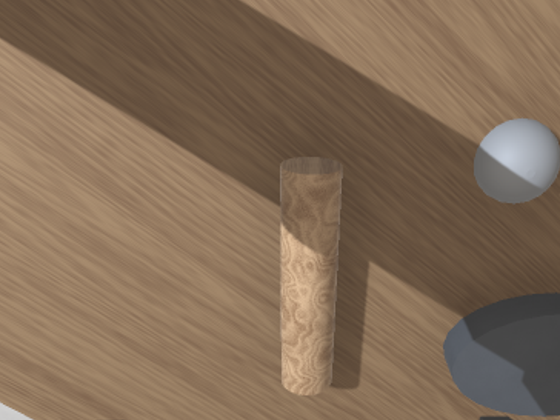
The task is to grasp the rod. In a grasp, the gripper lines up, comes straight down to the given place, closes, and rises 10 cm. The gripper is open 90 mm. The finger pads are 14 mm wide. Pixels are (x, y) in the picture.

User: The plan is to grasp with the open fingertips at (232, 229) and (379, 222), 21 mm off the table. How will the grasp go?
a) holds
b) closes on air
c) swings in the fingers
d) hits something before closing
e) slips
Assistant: a
